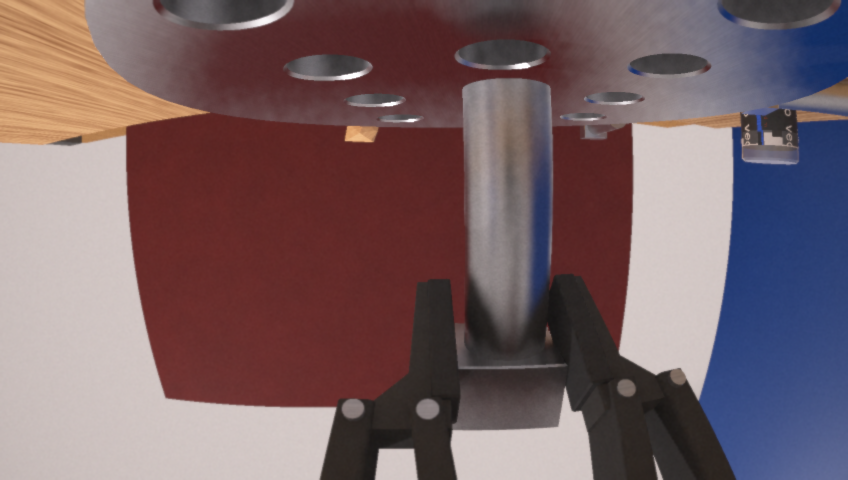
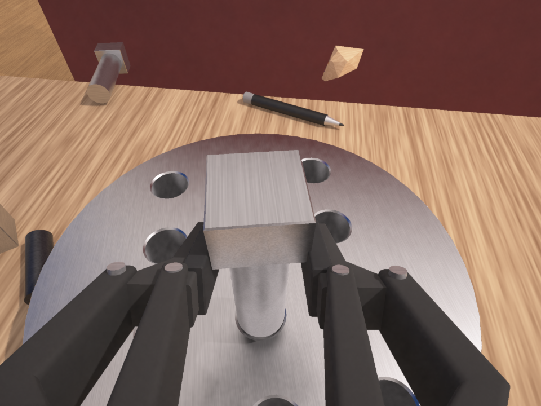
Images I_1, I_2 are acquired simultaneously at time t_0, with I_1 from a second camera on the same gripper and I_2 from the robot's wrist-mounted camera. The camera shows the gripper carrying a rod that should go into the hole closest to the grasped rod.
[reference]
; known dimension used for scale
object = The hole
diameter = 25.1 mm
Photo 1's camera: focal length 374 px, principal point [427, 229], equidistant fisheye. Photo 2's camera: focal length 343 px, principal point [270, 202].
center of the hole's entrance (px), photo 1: [502, 56]
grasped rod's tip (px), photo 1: [506, 89]
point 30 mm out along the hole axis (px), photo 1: [506, 161]
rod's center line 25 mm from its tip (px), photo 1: [508, 182]
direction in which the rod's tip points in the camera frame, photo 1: [-0.02, -0.99, -0.14]
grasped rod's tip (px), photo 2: [260, 313]
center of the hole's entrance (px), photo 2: [260, 314]
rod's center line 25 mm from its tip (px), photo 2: [260, 289]
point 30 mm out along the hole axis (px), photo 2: [259, 288]
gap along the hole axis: 11 mm
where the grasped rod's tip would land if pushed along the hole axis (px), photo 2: [261, 321]
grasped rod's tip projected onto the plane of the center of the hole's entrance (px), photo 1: [504, 52]

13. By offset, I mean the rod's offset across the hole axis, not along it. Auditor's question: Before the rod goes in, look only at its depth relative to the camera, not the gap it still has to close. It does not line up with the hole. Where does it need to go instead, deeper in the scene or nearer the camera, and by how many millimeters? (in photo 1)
Deeper in the scene, 4 mm

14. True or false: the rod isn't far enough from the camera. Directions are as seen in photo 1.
True

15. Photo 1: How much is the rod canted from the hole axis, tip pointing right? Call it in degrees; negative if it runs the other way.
0

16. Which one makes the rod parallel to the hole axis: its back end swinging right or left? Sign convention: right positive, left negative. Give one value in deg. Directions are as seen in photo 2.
0
